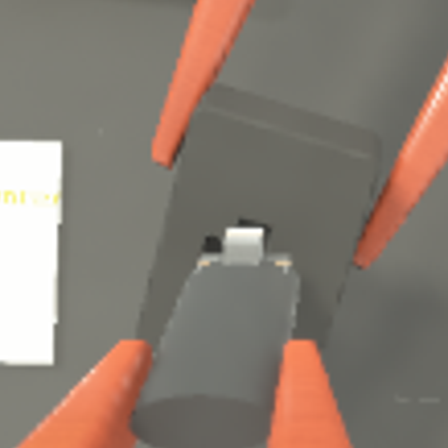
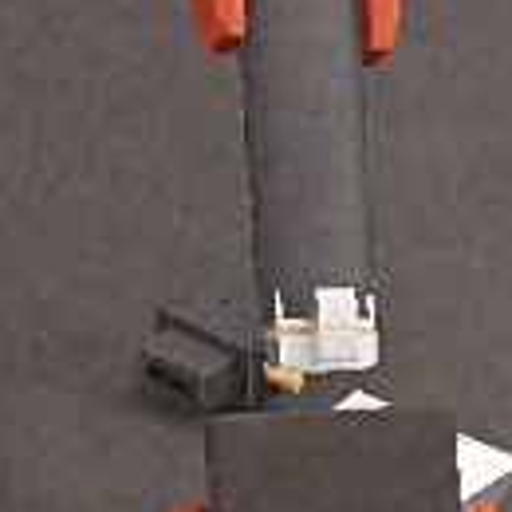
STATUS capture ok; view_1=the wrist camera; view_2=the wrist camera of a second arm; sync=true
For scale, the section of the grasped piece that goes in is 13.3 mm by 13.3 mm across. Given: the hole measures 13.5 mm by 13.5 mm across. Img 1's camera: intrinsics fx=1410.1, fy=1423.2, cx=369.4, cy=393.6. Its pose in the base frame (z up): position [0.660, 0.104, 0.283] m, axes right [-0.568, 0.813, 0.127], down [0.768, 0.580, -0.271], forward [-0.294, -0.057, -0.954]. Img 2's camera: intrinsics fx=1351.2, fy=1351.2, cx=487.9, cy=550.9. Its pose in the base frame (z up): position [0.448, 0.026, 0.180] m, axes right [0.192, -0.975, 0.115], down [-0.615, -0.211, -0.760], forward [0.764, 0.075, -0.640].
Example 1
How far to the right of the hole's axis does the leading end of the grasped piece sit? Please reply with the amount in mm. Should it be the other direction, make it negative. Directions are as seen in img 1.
0.6
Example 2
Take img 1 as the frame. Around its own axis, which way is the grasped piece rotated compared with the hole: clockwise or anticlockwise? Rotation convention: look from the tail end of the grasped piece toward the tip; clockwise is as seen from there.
Anticlockwise
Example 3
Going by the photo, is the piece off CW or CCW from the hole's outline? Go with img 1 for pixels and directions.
It's off 17.0° CCW.
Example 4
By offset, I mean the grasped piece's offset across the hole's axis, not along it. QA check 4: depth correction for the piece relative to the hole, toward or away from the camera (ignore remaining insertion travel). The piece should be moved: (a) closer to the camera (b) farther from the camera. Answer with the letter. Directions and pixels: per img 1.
b
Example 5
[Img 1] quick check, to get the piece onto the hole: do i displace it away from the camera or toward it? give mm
away from the camera, 1.5 mm
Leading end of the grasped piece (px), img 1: (247, 269)
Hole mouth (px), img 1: (244, 264)
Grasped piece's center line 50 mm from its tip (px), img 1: (211, 394)
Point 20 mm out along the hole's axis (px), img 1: (232, 305)
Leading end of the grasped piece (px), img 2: (322, 367)
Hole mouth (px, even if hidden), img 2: (330, 418)
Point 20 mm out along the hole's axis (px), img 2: (320, 266)
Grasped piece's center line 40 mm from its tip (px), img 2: (301, 56)
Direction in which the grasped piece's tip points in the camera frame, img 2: [0.06, 1.00, 0.05]
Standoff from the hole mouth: 6.7 mm
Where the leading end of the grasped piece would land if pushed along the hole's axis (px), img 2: (326, 418)
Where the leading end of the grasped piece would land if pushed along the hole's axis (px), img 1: (250, 257)
